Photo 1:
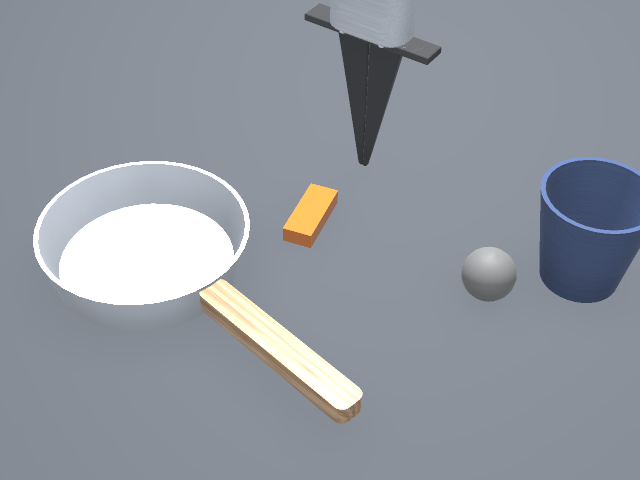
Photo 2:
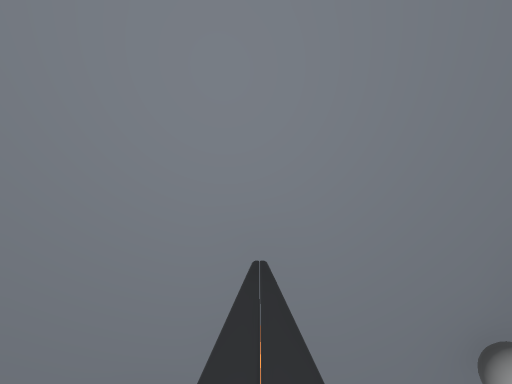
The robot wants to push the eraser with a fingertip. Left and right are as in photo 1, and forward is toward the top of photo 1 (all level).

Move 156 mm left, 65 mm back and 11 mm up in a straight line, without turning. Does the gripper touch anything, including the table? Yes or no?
Yes
